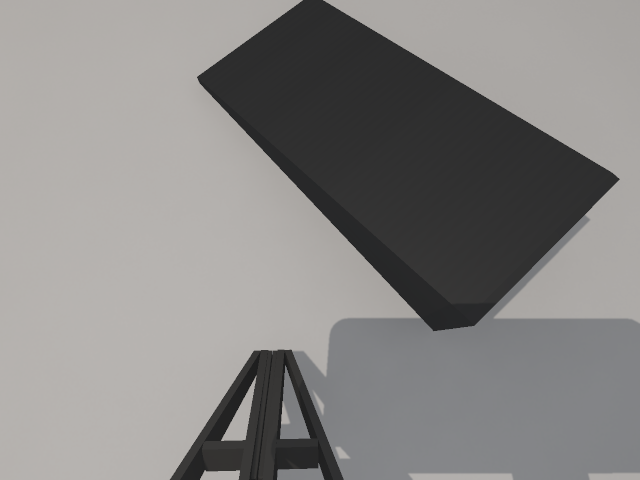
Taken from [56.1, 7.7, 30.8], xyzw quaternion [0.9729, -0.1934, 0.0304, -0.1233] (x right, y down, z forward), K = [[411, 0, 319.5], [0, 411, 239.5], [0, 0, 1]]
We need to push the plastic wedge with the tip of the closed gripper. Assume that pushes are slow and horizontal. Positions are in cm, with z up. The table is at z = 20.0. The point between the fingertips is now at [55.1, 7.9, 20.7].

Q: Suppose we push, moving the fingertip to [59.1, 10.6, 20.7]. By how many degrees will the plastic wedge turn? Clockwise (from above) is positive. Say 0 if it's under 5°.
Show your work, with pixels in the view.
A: The push goes from [273, 357] to [380, 198].
In the view, it goes mostly up.
The center of mass is at [405, 165]. Projected to the push's height, it's at [403, 170].
The push's line passes through the center of mass.
Pushing up, through the center of mass, slides it with almost no turn.
Answer: 0
